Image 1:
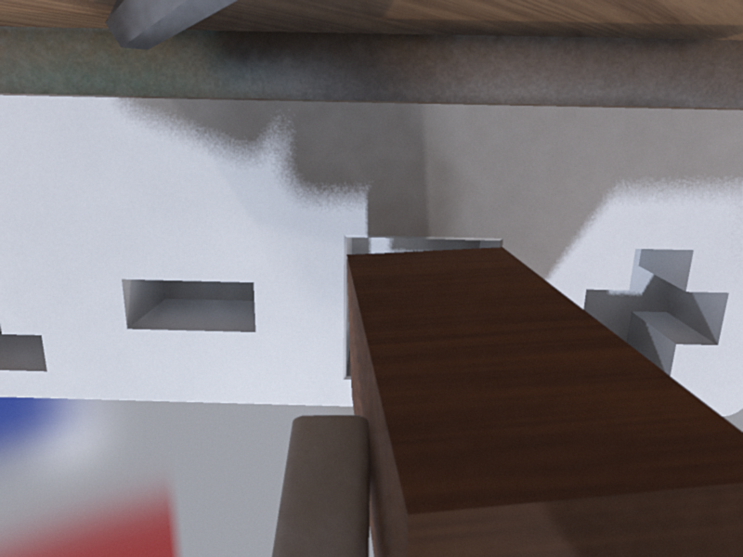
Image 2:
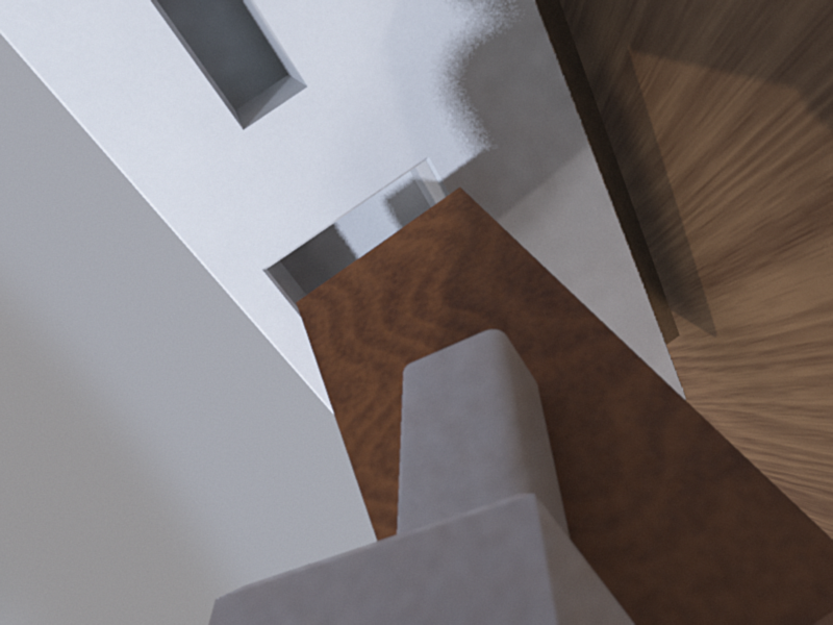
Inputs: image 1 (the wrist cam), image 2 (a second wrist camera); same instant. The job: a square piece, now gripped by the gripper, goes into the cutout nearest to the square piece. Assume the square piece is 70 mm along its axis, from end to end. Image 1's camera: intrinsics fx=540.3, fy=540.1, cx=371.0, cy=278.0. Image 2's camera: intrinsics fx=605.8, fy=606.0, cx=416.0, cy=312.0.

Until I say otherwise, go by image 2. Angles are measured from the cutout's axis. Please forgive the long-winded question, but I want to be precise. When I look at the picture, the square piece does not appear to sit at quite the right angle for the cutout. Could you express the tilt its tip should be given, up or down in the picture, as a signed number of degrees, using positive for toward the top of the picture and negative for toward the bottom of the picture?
-8°
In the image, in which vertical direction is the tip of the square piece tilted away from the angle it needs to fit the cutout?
Up
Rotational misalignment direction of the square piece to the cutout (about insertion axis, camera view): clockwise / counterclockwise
counterclockwise
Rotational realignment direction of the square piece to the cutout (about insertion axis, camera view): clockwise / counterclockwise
clockwise
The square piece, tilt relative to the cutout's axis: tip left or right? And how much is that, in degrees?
1° left
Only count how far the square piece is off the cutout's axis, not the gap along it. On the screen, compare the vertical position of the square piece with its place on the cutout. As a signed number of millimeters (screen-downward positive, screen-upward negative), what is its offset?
-0.8 mm
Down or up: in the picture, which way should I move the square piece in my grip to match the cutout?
down
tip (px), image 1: (424, 323)
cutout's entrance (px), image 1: (419, 311)
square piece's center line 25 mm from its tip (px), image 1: (455, 383)
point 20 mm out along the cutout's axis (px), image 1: (426, 345)
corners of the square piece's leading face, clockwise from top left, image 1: (346, 254), (502, 247), (494, 385), (351, 395)
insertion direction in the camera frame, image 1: [0.02, -0.27, 0.96]
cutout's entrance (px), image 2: (395, 286)
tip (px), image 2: (423, 308)
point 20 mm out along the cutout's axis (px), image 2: (430, 333)
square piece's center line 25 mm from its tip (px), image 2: (484, 402)
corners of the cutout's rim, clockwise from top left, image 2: (266, 270), (427, 160), (504, 300), (367, 395)
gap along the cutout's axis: 12.3 mm
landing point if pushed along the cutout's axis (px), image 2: (402, 281)
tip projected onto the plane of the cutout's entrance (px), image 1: (420, 304)
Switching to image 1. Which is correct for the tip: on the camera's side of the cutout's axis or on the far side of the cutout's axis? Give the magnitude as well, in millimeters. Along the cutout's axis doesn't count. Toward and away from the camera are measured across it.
1.6 mm to the camera's side
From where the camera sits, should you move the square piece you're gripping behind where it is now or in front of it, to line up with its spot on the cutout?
Behind
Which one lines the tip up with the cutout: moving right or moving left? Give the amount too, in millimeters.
0.5 mm left
